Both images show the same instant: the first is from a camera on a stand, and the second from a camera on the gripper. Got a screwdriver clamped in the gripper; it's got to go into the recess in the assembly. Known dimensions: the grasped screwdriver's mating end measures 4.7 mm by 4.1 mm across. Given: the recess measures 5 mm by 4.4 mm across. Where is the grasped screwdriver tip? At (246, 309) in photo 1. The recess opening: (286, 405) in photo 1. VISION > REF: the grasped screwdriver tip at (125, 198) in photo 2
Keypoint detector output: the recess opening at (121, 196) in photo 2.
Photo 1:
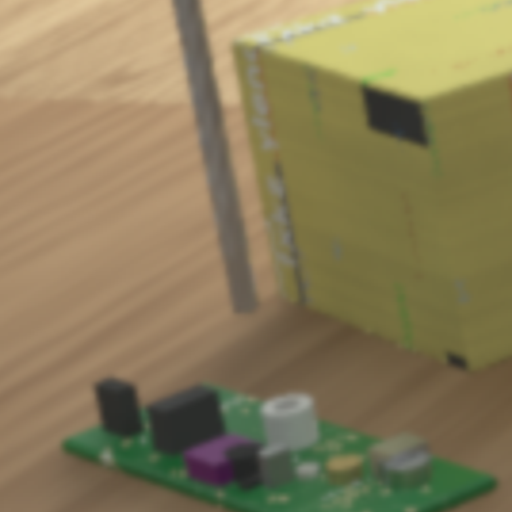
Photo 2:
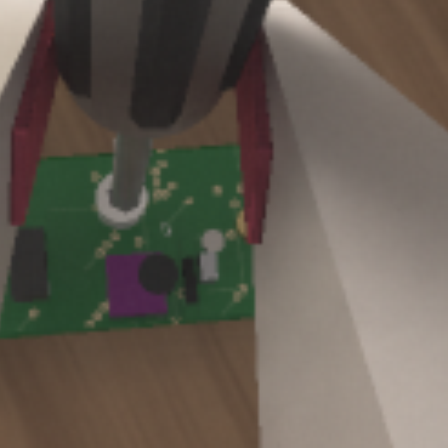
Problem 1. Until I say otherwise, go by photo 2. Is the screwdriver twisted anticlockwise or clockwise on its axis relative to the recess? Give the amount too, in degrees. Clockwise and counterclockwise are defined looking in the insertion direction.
Can't tell exactly from this view: probably between 31° clockwise and 0°. I'd look again from closer, or from another side.
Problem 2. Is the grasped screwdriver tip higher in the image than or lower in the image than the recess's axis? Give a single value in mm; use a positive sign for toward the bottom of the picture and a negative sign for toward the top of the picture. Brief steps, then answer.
Tip at (125, 198), recess at (121, 196)
Gap along the axis ≈ 18.6 mm
Pushed straight in, it lands at (122, 220)
Its miss has a component of 23.7 px toward the bottom of the picture
Scale that way ≈ 5.93 px/mm
Offset = 23.7 / 5.93 = 4.0 mm
Answer: 4.0
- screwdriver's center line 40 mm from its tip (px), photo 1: (202, 79)
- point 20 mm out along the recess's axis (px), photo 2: (124, 170)
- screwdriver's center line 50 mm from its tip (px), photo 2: (138, 112)
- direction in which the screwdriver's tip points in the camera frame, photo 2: [-0.05, 0.31, 0.95]
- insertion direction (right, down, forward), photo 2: [-0.05, 0.31, 0.95]
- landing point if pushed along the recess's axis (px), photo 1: (266, 412)
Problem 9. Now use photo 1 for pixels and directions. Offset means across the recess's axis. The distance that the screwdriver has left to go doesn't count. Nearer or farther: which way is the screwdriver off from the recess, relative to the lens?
Nearer
